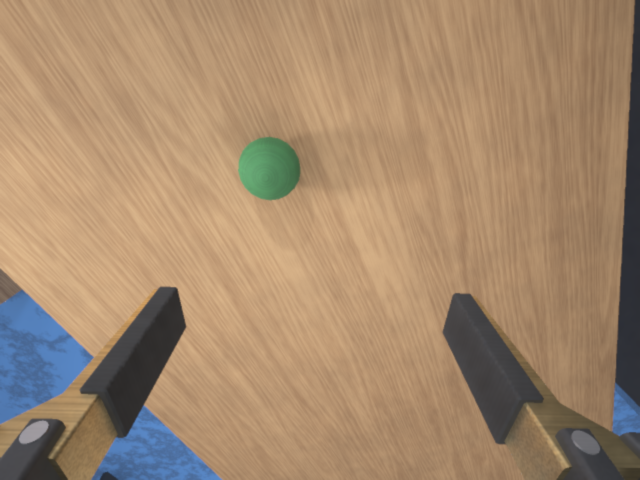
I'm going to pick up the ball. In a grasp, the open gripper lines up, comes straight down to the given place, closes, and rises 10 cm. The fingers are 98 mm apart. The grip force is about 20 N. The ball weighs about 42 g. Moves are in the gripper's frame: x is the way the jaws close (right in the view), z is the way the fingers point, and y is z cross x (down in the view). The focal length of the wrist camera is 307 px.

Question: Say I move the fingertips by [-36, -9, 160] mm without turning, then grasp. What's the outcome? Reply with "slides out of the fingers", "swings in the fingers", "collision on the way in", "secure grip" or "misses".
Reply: secure grip
